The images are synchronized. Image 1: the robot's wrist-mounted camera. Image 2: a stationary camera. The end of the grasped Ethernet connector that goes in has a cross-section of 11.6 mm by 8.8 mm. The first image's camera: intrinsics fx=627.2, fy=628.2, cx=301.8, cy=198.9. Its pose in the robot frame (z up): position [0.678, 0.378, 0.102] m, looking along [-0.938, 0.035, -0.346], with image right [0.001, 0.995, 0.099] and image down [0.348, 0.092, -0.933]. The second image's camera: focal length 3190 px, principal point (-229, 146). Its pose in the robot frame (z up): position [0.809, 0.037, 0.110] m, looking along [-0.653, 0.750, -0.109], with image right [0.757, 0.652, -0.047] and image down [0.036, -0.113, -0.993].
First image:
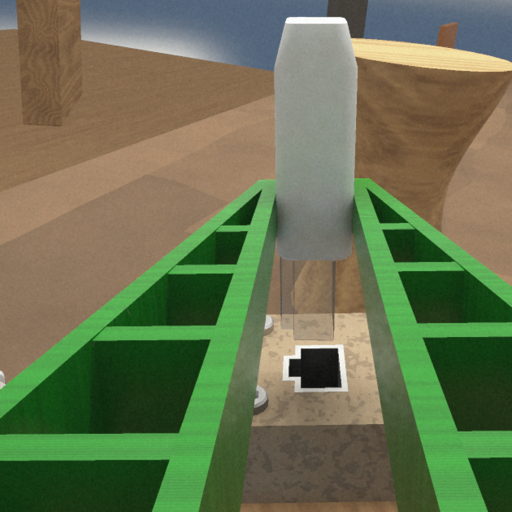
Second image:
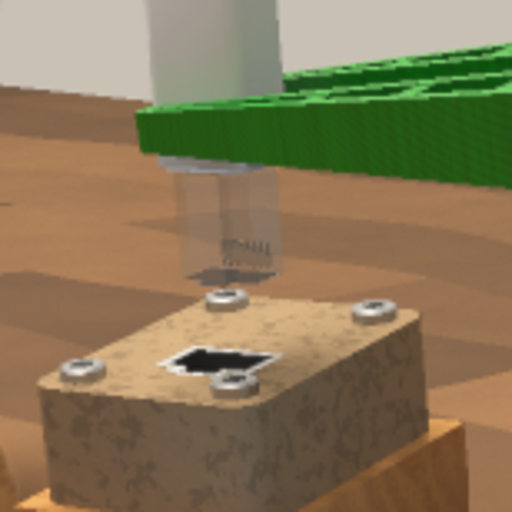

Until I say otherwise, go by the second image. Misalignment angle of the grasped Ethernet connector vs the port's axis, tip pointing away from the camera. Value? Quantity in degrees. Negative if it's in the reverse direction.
-1
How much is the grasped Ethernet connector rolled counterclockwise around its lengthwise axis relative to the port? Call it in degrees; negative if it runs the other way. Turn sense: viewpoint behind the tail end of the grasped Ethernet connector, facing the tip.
-1
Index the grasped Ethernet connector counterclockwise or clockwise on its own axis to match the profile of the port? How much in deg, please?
Counterclockwise, 1°
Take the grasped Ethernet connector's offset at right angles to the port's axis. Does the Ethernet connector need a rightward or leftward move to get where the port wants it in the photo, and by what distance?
Leftward, 3 mm
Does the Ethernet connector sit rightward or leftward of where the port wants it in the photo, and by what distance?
Rightward, 3 mm
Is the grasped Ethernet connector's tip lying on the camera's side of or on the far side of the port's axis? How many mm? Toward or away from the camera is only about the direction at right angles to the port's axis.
Camera's side, 3 mm
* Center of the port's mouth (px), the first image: (320, 367)
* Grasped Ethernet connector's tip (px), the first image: (313, 322)
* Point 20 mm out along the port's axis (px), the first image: (319, 269)
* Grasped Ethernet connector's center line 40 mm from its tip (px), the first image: (315, 88)
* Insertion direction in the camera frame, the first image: [0.02, 0.94, 0.35]
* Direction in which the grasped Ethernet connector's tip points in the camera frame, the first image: [0.00, 0.94, 0.35]
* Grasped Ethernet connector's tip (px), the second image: (233, 276)
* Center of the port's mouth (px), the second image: (220, 360)
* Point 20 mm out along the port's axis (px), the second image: (205, 213)
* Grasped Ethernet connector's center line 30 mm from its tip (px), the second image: (214, 49)
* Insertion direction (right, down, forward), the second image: [0.12, 0.97, 0.20]
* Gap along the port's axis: 12 mm
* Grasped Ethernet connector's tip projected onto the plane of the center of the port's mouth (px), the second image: (242, 365)
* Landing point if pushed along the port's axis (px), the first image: (314, 381)
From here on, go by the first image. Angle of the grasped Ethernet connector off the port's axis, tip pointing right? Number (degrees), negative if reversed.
-1
